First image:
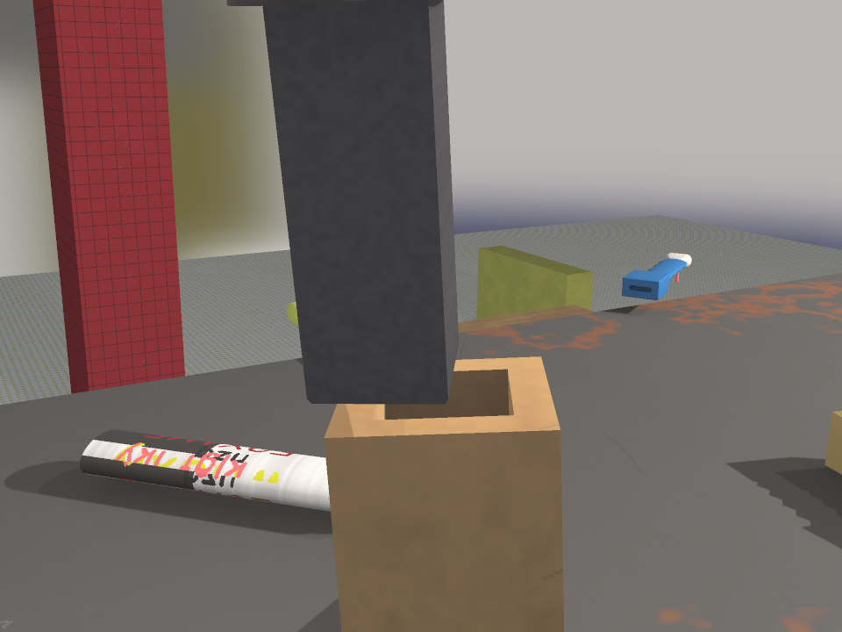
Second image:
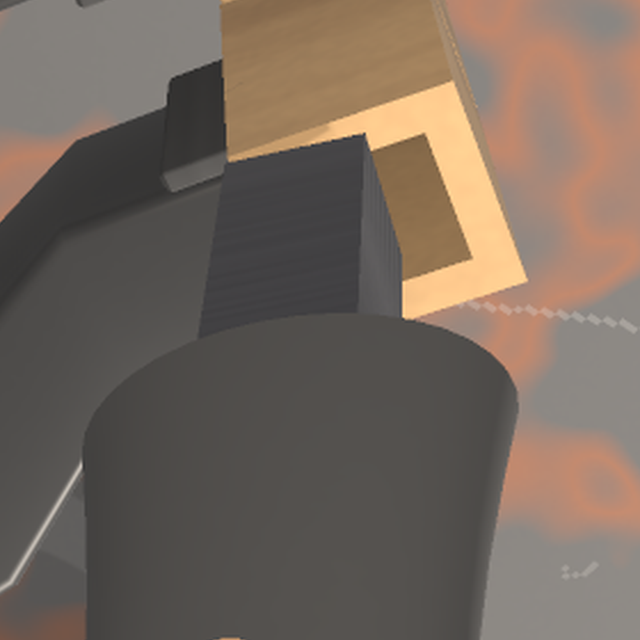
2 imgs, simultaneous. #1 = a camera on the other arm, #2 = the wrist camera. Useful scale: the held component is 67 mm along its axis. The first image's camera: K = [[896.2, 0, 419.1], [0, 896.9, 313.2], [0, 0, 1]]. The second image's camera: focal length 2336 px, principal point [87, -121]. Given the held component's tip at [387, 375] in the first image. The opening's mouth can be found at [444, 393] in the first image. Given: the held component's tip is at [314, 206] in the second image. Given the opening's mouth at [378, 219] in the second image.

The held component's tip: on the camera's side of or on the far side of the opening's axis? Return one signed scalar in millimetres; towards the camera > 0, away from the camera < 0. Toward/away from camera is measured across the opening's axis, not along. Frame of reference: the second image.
2.0

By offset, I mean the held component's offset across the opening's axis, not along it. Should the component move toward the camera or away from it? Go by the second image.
away

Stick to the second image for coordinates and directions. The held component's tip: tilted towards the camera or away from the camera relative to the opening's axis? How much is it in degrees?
1° towards

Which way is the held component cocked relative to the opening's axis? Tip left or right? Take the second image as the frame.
right

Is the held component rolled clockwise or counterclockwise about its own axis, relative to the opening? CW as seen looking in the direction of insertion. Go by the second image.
clockwise

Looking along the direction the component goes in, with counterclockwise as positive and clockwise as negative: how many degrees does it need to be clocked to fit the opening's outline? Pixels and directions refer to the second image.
4°

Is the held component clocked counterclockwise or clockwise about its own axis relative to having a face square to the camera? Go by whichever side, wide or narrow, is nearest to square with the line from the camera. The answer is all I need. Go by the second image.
counterclockwise
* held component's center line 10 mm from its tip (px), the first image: [371, 161]
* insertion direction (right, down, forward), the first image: [0.06, 0.96, 0.26]
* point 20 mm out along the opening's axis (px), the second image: [424, 477]
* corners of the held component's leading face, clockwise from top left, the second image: [225, 159], [365, 129], [402, 253], [264, 281]
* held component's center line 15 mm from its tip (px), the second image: [298, 405]
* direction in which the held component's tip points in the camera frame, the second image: [0.13, -0.36, 0.92]
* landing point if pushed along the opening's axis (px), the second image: [311, 188]
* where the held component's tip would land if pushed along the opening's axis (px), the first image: [390, 411]

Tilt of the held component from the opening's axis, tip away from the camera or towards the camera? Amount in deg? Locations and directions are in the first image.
6° away

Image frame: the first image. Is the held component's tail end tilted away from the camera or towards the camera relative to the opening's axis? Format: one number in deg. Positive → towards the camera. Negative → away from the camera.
6

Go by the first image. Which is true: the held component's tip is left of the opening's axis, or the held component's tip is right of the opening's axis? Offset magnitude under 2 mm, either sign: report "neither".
left

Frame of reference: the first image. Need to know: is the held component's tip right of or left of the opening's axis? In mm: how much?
2.6 mm left
